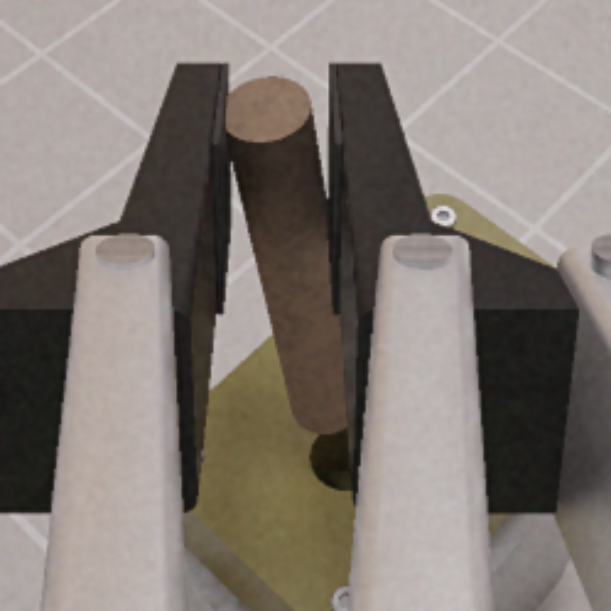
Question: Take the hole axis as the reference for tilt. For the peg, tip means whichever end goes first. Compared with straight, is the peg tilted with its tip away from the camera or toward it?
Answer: It's tilted with its tip toward the camera.
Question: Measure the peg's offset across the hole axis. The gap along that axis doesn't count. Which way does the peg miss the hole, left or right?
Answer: left
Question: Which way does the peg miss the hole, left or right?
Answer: left
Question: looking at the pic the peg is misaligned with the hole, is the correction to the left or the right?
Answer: to the right
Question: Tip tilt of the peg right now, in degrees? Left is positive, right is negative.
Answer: -8°
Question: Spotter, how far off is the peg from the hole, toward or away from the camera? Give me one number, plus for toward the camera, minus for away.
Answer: -1.2 mm
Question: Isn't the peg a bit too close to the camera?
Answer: No
